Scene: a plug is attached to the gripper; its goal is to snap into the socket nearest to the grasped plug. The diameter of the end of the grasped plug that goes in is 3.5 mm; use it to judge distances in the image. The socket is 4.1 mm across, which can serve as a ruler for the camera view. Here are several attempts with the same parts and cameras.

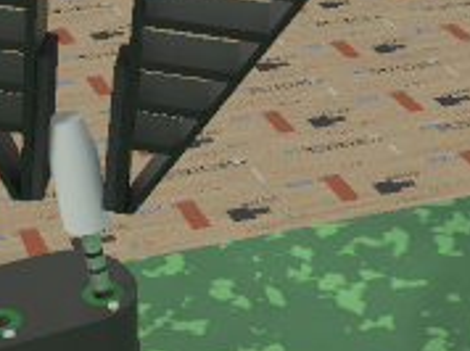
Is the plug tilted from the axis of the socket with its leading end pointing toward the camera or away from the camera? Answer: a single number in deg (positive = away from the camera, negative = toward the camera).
-1
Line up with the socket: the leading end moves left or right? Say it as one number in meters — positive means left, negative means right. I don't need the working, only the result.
0.000
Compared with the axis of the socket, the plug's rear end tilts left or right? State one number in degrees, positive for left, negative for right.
8
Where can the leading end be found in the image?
(101, 288)
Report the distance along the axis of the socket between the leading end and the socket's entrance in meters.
0.003 m

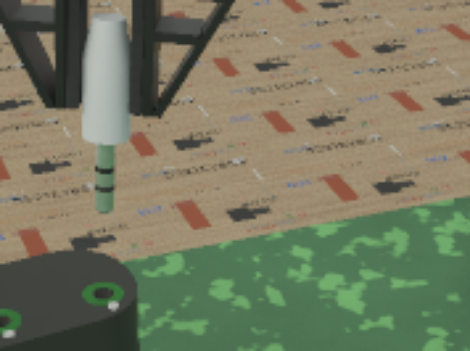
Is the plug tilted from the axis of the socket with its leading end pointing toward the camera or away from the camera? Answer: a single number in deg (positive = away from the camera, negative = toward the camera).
-7
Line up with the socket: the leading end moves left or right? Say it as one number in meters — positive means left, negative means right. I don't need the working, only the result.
0.001
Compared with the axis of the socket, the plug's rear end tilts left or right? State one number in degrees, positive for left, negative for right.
-4
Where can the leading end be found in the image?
(104, 210)
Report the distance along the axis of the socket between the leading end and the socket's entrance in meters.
0.017 m

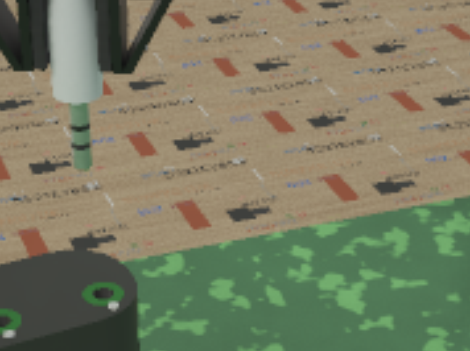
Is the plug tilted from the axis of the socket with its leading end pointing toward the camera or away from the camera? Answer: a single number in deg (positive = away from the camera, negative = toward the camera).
0
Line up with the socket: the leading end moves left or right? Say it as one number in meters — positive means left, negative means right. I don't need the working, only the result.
-0.002
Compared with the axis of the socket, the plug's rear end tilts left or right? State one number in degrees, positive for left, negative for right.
0
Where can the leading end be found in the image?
(82, 167)
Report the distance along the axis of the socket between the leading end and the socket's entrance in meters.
0.025 m

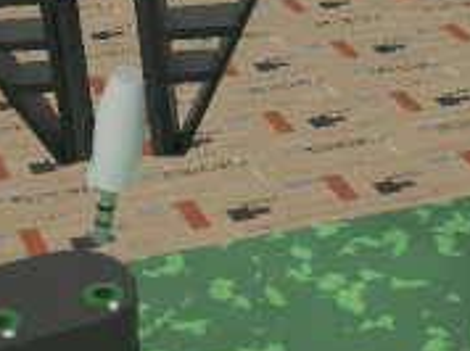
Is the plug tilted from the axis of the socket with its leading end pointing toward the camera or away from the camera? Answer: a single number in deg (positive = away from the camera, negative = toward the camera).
8
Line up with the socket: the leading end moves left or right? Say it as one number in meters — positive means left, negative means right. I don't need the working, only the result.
0.000
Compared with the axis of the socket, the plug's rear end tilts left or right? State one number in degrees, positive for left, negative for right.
-11
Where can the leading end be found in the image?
(99, 239)
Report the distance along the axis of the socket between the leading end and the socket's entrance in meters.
0.012 m

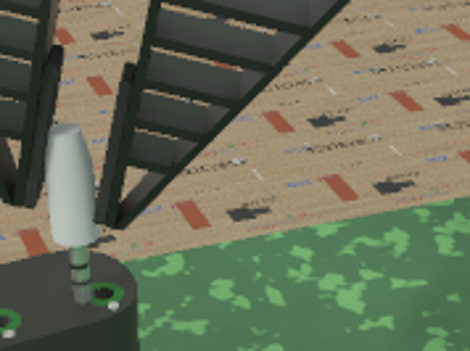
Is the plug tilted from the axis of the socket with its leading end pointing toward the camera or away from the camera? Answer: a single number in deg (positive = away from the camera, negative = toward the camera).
-2
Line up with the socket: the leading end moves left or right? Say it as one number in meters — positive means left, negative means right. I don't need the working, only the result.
-0.004
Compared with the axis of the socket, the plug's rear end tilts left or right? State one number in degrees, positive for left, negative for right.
2
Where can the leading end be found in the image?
(83, 300)
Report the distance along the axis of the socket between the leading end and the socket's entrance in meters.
0.000 m

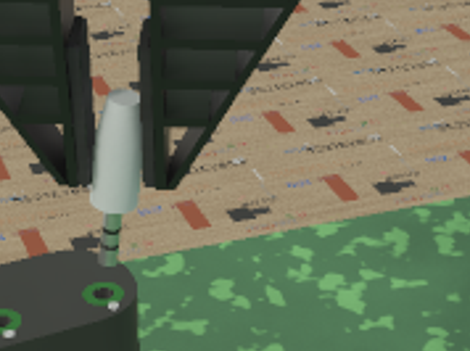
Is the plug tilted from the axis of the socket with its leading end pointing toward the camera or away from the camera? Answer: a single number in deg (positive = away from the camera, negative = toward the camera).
5
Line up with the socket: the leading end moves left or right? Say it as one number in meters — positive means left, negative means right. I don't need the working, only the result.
0.001
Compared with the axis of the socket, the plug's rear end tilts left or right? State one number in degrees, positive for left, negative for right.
-7
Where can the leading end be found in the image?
(107, 263)
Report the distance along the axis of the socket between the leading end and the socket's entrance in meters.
0.007 m

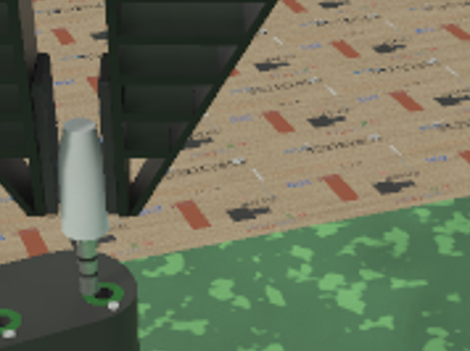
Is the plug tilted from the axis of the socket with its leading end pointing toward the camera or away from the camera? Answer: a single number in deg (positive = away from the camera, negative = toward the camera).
0
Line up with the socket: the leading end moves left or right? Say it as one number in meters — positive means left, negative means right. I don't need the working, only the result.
-0.003
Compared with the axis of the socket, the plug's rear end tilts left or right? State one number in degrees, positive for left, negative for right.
0
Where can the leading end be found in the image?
(89, 292)
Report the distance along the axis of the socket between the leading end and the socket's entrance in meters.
0.000 m

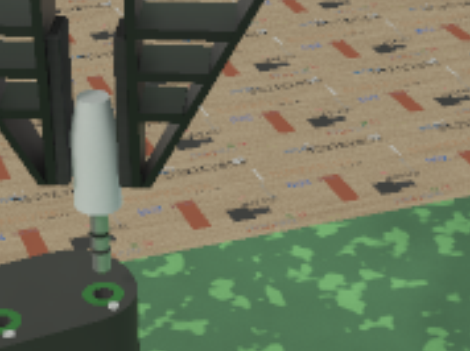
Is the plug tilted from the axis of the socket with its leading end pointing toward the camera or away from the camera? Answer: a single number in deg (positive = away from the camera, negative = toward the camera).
0
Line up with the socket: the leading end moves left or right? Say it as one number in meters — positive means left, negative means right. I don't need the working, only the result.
0.000
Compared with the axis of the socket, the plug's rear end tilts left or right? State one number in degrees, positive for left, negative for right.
0
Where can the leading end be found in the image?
(101, 269)
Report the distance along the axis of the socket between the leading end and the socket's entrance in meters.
0.005 m
